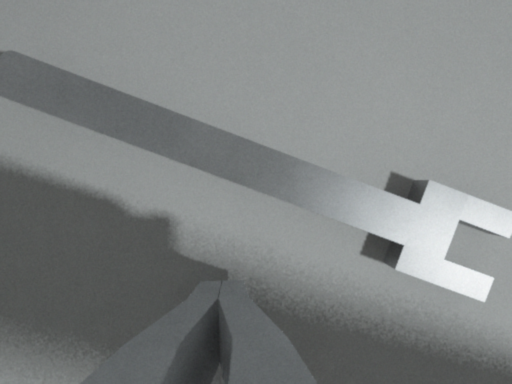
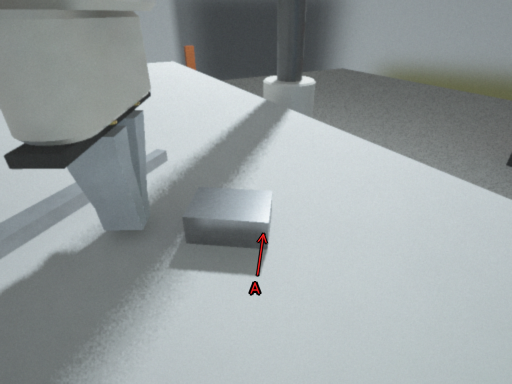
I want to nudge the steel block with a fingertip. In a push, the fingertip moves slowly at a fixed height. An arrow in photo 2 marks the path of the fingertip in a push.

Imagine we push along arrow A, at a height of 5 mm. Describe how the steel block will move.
It slides, and turns counterclockwise by about 25° (seen from above).
